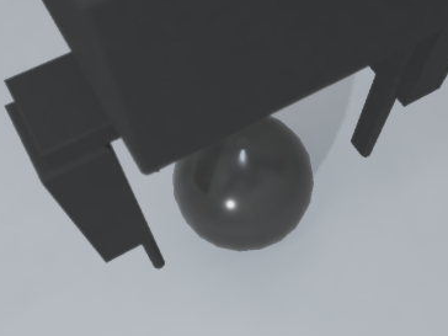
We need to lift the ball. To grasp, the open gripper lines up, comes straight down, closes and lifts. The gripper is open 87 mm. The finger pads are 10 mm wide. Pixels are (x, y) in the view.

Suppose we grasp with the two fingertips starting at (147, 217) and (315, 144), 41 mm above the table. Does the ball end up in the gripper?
Yes
